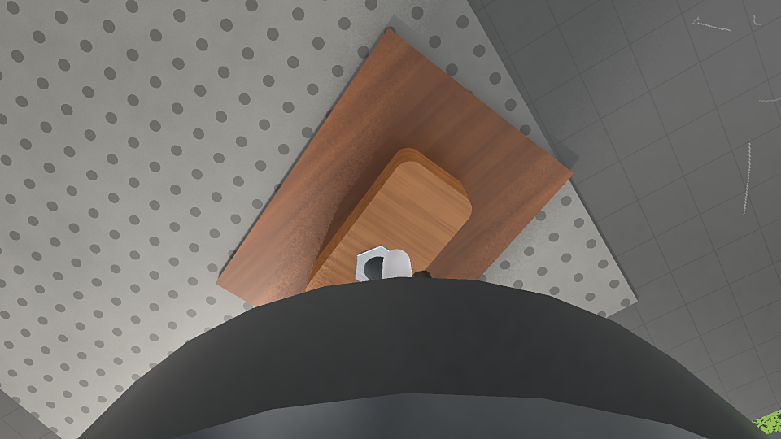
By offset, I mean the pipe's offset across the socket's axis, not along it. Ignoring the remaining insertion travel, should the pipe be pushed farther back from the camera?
Yes.
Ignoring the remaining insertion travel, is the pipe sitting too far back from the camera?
No.
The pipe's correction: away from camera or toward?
Away from the camera.
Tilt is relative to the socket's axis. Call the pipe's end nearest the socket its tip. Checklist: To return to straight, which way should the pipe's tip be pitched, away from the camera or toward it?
The tip should be pitched 11° toward the camera.
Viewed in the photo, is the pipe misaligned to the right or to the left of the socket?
Right
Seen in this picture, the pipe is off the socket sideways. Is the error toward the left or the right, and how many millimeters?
Toward the right, 8.0 mm
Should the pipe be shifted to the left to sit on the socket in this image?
Yes
